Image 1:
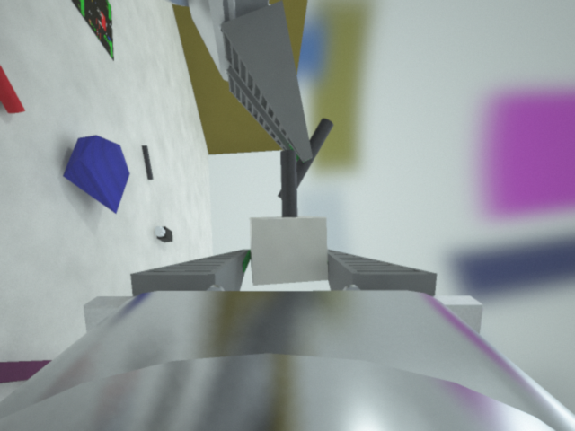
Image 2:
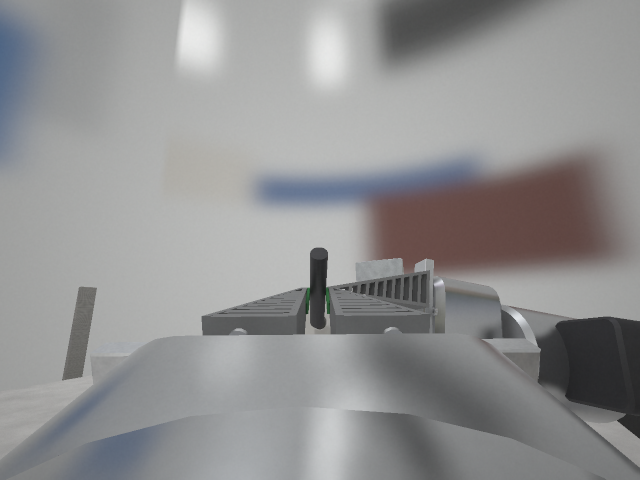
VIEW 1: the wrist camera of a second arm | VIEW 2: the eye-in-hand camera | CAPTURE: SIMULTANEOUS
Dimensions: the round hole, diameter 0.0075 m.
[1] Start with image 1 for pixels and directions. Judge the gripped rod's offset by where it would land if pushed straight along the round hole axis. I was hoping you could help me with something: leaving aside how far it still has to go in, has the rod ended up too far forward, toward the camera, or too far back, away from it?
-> back
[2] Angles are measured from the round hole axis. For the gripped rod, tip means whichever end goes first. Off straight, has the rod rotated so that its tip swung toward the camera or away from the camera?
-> Toward the camera
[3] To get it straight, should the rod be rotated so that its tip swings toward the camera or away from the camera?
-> Away from the camera
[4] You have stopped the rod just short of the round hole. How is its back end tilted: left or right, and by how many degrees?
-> Right, 31°
